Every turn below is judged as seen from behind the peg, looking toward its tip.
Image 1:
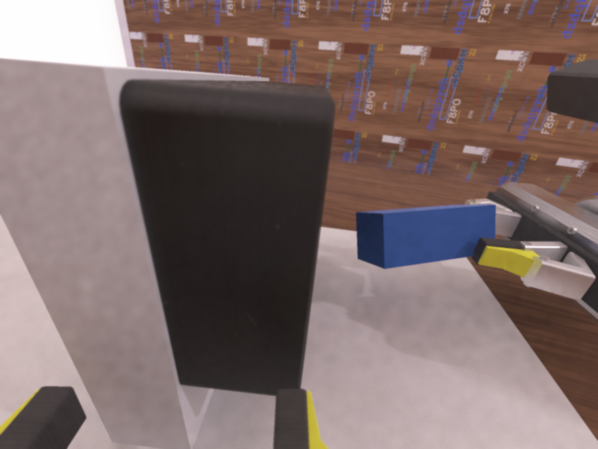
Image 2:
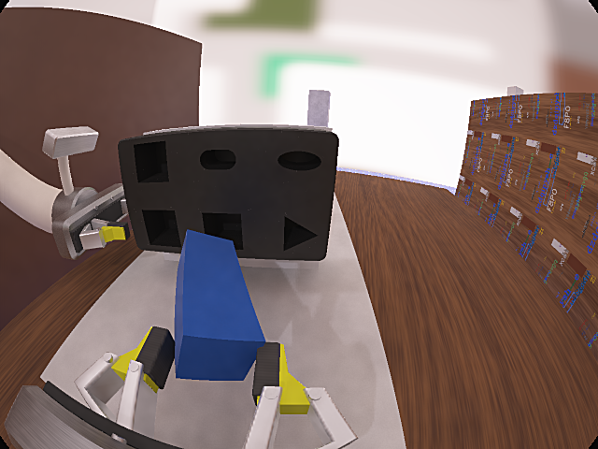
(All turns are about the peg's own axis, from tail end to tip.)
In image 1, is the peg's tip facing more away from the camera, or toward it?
toward
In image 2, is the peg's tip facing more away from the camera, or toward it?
away
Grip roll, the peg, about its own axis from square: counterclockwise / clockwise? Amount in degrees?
23 deg clockwise
